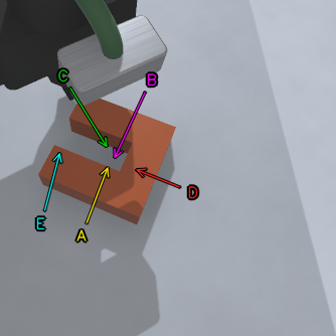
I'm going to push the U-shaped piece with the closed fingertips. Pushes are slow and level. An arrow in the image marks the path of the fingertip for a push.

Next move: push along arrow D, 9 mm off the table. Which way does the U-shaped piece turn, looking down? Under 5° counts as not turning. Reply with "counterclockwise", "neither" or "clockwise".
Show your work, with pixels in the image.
The push goes from (179, 187) to (137, 169).
In the image, it goes mostly left.
The center of mass is at (113, 157).
The push's line passes through the center of mass.
Pushing left, through the center of mass, slides it with almost no turn.
Answer: neither
